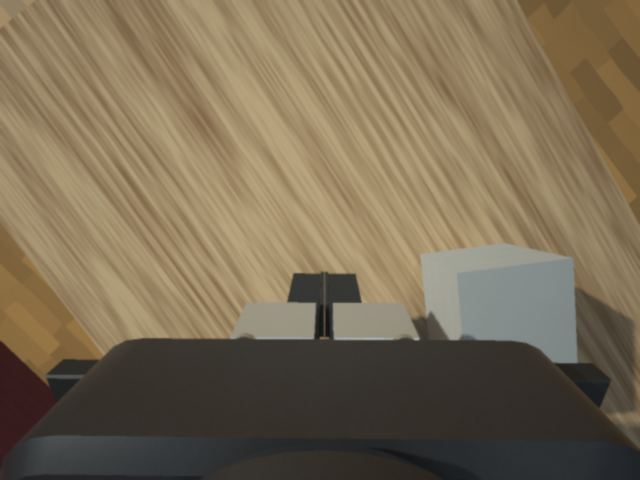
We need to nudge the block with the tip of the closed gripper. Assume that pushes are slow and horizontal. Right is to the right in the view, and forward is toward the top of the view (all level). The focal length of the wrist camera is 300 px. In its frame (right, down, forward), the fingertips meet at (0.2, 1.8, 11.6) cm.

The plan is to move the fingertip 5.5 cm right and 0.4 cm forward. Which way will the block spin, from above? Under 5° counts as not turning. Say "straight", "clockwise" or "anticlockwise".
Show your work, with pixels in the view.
The push goes from (324, 286) to (469, 275).
In the view, it goes mostly right.
The center of mass is at (488, 309). Projected to the push's height, it's at (500, 317).
The push's line passes above the center of mass.
Pushing right, above the center of mass, turns it clockwise.
Answer: clockwise
